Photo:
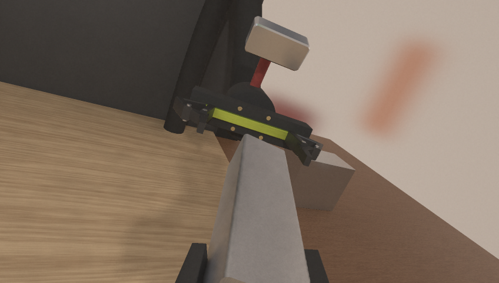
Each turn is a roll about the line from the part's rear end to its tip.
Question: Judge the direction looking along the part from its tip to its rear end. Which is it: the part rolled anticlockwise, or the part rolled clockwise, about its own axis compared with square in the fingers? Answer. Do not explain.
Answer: Anticlockwise
